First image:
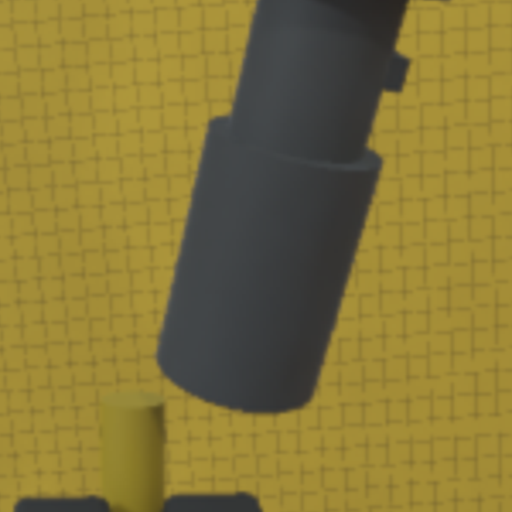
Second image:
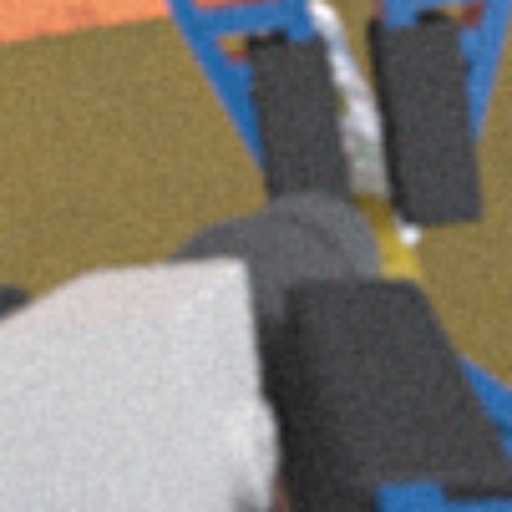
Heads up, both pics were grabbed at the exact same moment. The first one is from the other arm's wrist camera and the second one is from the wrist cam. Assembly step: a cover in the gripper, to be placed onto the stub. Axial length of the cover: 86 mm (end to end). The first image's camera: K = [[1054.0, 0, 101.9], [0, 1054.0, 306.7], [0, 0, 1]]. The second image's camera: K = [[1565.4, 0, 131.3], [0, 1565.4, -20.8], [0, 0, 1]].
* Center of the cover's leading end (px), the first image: [234, 374]
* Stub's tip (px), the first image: [133, 399]
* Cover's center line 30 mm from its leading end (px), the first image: [320, 43]
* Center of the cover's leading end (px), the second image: [309, 264]
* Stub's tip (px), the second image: [396, 294]
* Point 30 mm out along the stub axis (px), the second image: [447, 431]
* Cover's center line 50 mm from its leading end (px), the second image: [224, 364]
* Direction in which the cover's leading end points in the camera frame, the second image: [0.23, 0.04, 0.97]
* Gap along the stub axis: 3.7 mm
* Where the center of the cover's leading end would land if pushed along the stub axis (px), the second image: [305, 251]
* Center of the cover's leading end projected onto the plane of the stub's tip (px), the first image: [233, 414]

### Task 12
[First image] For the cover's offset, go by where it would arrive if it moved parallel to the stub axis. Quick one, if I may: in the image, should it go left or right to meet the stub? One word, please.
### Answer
left

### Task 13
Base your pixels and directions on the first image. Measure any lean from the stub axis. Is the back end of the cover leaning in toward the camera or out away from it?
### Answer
toward

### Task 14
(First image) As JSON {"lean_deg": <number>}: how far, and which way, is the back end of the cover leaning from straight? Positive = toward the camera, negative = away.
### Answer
{"lean_deg": 13.4}

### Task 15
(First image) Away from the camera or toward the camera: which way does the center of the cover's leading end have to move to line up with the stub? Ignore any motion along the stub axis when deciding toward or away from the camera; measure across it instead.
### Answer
Away

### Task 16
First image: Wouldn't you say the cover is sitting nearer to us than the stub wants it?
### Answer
Yes

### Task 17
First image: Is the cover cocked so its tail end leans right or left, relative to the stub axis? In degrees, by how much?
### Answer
Right, 11.8°
